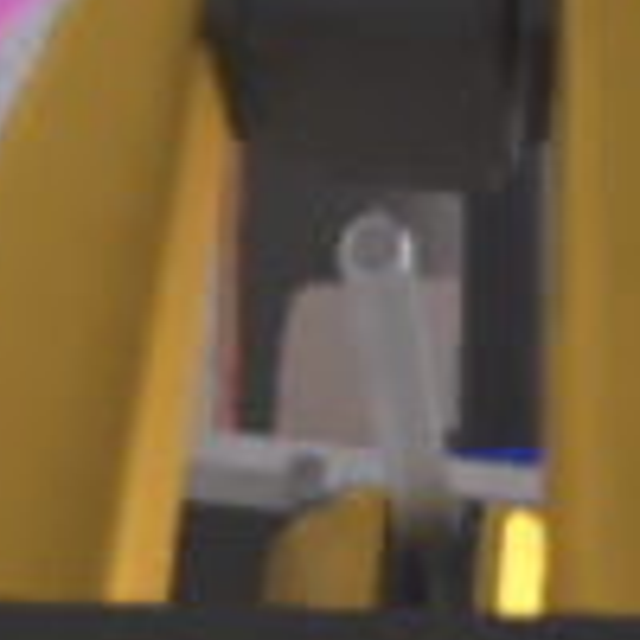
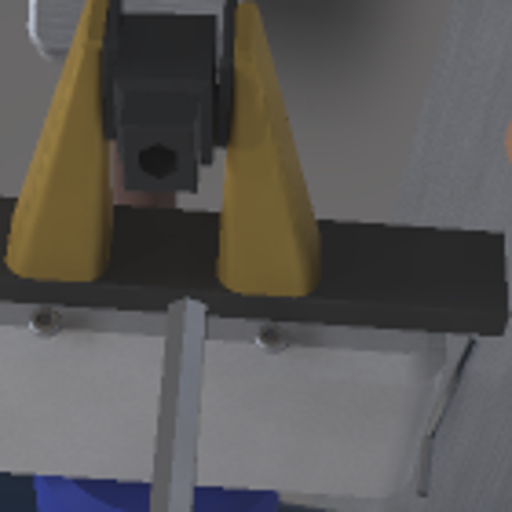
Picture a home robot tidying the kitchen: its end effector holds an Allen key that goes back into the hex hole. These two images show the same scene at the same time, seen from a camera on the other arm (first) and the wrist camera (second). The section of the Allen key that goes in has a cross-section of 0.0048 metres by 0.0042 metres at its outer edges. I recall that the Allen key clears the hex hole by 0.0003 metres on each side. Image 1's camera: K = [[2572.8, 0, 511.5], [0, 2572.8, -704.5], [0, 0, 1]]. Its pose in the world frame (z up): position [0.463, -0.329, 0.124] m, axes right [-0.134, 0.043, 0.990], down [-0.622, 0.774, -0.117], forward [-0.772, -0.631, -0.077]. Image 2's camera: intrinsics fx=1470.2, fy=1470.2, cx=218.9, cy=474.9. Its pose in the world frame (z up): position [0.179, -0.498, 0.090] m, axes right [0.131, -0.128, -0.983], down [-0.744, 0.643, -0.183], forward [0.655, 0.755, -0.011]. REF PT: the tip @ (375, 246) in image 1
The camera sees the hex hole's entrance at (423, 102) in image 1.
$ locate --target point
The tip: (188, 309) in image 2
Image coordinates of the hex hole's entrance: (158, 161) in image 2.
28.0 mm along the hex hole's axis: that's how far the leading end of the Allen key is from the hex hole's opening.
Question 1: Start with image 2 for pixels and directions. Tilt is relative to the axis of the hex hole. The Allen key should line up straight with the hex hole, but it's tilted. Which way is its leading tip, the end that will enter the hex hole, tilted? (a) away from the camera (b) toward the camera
b

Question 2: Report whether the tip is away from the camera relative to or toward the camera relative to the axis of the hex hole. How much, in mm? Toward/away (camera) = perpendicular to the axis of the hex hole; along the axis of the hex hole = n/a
Toward, 1.9 mm

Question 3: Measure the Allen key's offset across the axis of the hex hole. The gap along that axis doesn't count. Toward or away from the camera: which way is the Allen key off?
Toward the camera

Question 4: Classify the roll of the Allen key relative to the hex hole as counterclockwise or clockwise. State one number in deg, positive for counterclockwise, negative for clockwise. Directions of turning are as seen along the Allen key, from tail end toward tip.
+2

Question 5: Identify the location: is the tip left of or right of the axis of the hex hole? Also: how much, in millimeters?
Right, 5.4 mm

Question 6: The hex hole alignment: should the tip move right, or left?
Left
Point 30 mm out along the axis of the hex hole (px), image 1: (461, 282)
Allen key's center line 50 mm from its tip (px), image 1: (428, 541)
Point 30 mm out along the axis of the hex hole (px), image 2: (137, 328)
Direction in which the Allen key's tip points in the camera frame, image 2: [0.05, -0.83, 0.56]
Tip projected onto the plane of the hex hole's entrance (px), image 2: (203, 154)
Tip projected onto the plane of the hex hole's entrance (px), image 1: (327, 73)

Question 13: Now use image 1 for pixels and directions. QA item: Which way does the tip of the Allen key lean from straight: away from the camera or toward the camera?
The tip leans 6° away from the camera.

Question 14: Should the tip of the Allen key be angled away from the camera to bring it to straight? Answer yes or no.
no
